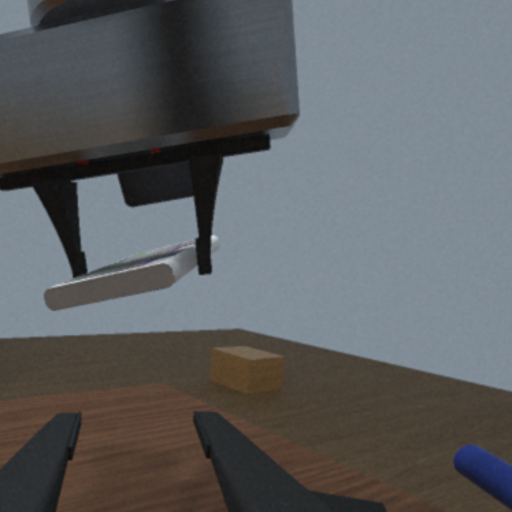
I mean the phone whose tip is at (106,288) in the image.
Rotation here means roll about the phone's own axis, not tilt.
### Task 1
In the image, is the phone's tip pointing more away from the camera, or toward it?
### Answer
Toward
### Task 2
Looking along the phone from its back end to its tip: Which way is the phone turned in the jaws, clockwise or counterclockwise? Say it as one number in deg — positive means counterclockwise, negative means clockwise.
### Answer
-6
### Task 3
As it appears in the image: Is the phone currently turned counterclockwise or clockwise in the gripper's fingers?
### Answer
Counterclockwise
